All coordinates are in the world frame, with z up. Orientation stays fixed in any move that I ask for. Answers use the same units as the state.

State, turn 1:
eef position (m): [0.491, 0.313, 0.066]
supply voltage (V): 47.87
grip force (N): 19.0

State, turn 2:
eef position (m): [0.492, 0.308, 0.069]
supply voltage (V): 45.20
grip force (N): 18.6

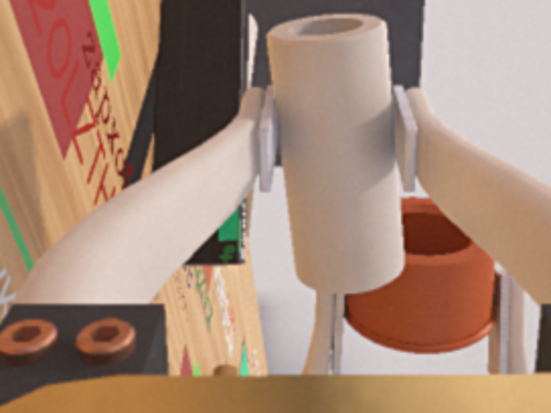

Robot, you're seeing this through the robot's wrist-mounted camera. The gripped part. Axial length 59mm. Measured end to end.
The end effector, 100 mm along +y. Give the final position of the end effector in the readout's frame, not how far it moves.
[0.492, 0.408, 0.069]
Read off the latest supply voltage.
45.20 V
